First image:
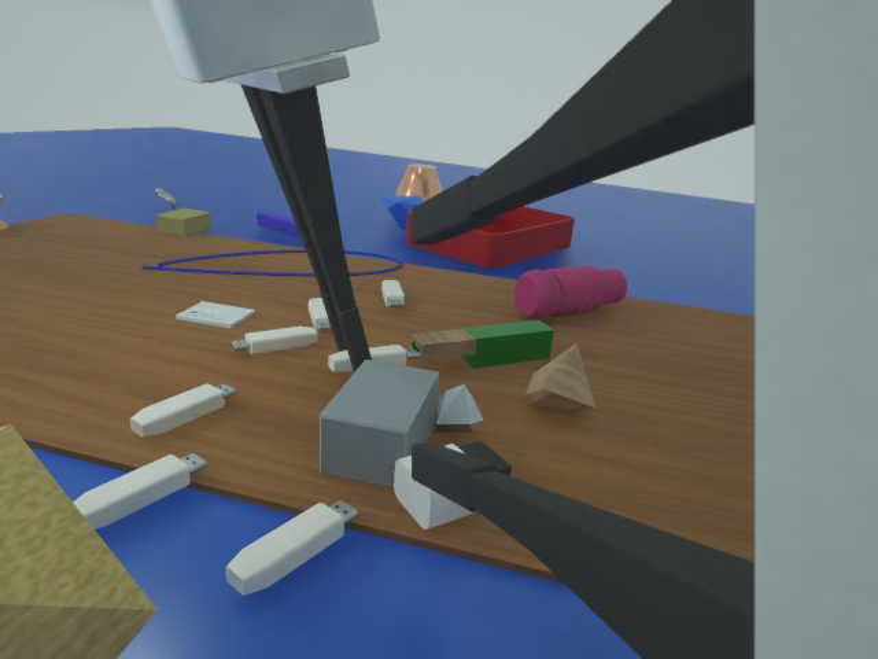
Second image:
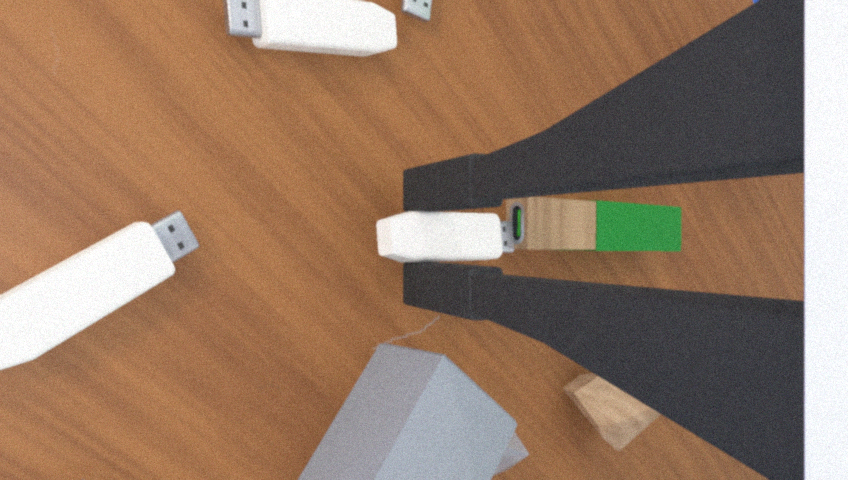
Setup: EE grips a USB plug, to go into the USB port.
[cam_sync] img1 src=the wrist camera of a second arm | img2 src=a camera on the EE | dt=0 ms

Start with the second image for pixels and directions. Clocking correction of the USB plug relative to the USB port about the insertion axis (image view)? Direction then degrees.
CW 7 deg
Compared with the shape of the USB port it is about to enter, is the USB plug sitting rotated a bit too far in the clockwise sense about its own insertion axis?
No
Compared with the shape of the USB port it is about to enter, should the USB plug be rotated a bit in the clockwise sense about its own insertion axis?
Yes
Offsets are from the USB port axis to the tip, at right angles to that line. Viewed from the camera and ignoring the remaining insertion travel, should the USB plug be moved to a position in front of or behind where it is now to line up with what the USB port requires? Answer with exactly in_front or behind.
in_front
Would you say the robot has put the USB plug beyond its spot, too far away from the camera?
Yes
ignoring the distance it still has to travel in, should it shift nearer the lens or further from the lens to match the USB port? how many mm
nearer the lens, 1.2 mm
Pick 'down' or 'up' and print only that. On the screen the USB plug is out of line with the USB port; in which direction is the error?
down
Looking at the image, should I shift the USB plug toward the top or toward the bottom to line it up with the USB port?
Shift it toward the top of the image.
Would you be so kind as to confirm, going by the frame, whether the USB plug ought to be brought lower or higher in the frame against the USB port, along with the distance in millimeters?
Higher, 3.6 mm
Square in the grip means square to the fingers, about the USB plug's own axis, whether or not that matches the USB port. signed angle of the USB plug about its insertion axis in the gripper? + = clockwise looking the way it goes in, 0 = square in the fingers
-7°
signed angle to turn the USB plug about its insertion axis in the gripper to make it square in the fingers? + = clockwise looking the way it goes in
+7°
